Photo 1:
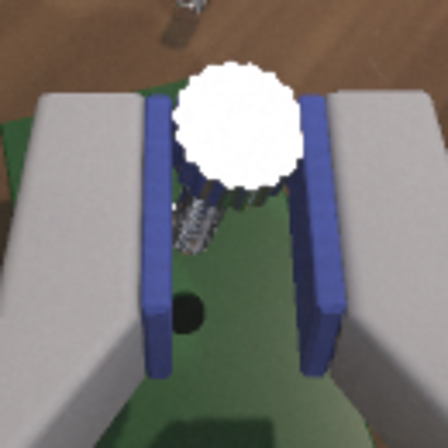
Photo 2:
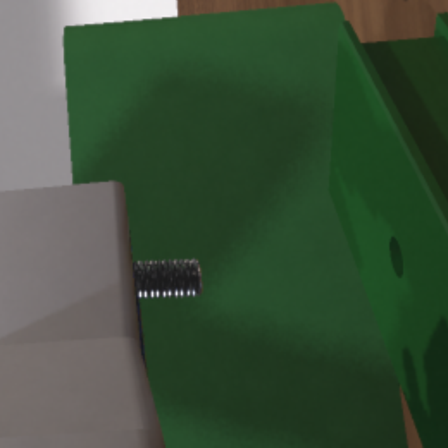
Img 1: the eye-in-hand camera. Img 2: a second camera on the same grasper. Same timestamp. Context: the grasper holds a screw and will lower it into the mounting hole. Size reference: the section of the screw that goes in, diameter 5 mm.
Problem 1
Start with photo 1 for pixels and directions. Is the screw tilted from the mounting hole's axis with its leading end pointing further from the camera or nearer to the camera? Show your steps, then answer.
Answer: Leading end at [188, 232]
20 mm back along its center line: [227, 151]
If it were straight, that would be at [189, 136]
The difference has a component of 13.0 px nearer to the camera
At about 9.89 px/mm, that's 13.0 / 9.89 = 1.3 mm
Its tail end leans asin(1.3 / 20) = 4° that way, so its leading end points further from the camera
Final answer: further
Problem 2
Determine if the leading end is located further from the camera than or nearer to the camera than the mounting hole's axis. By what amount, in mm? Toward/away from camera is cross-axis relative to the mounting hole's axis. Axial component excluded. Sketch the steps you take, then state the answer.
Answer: Photo 1: leading end at [188, 232], mounting hole at [184, 312]
Photo 2: leading end at [198, 277], mounting hole at [396, 257]
Let g be the gap along the axis, d the offset away from photo 1's camera, and s the offset to the right in photo 1
s ≈ 0.5 mm
In photo 1 it looks 7.7 mm out along the axis: 0.36 g + 0.93 d = 7.7
In photo 2 it looks 24.8 mm out along the axis: 0.96 g + 0.11 d - 0.24 s = 24.8
Solving: g = 26.2 mm, d = -1.9 mm
Final answer: 1.9 mm nearer
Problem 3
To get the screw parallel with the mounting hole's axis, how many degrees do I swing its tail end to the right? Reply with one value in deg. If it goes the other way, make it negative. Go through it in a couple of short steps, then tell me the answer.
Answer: Leading end at [188, 232]
20 mm back along its center line: [227, 151]
If it were straight, that would be at [189, 136]
The difference has a component of 38.1 px to the right
At about 10.79 px/mm, that's 38.1 / 10.79 = 3.5 mm
Its tail end leans asin(3.5 / 20) = 10° that way, so its leading end points to the left
Final answer: -10
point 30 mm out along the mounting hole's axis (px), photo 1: [184, 198]
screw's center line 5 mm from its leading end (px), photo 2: [161, 278]
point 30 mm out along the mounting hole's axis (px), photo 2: [167, 268]
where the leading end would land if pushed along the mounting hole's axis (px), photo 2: [401, 268]
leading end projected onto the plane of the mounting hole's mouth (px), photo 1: [188, 327]
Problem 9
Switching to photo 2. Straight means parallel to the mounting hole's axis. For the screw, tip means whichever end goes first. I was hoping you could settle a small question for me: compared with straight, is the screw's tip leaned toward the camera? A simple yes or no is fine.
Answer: No
